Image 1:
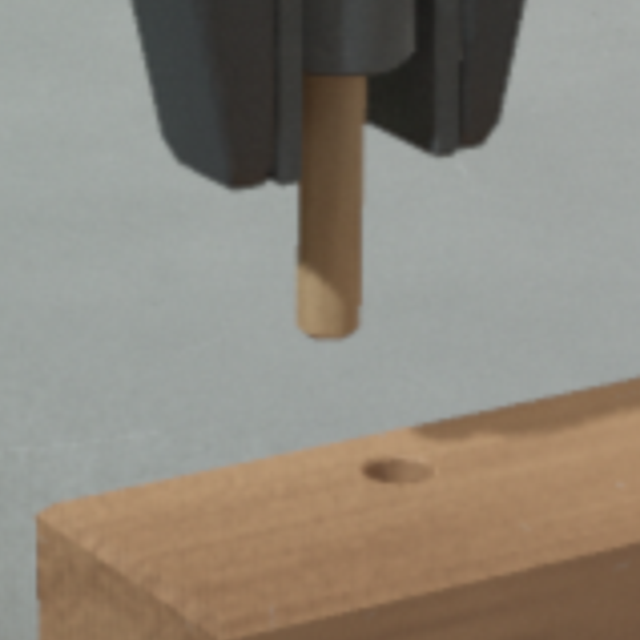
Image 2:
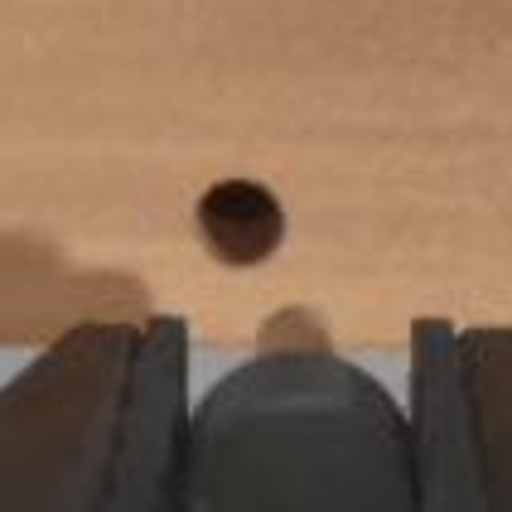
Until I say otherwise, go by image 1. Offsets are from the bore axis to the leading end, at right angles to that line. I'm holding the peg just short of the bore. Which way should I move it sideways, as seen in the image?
Right.

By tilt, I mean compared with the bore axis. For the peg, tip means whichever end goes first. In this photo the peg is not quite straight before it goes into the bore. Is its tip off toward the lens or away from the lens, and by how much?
Away from the lens, 1.7°

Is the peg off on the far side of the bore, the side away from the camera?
Yes

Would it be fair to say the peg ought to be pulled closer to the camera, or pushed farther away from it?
pulled

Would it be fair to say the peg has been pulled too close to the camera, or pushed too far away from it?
pushed
